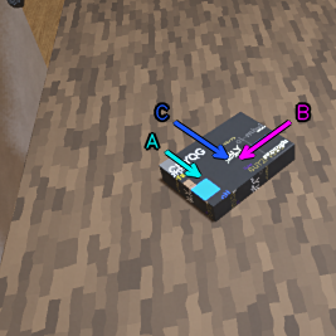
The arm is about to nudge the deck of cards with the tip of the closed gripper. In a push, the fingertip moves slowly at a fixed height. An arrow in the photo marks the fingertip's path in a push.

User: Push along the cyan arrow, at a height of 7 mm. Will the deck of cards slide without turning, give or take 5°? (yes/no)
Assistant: no
